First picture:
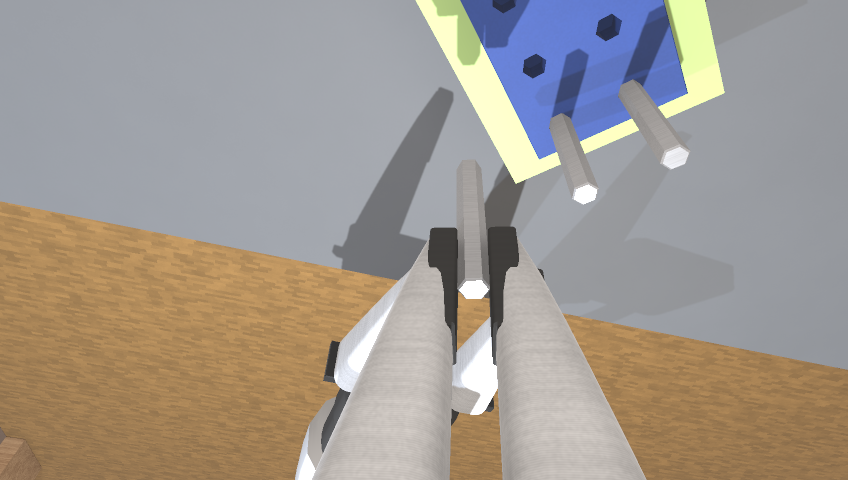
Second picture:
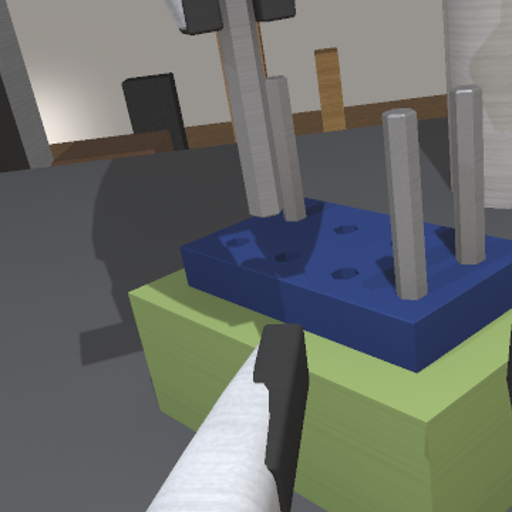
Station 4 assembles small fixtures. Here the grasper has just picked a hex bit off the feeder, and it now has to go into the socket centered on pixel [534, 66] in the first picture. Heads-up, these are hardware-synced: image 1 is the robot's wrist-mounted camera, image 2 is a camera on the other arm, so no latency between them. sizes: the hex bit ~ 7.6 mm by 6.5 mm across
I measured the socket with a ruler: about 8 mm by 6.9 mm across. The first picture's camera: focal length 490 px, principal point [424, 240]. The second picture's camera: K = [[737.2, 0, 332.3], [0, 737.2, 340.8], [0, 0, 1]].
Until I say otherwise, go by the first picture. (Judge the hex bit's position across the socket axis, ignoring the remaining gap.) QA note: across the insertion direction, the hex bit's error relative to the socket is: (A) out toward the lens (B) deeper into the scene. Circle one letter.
B

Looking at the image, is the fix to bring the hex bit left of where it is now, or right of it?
The fix is to bring it right.
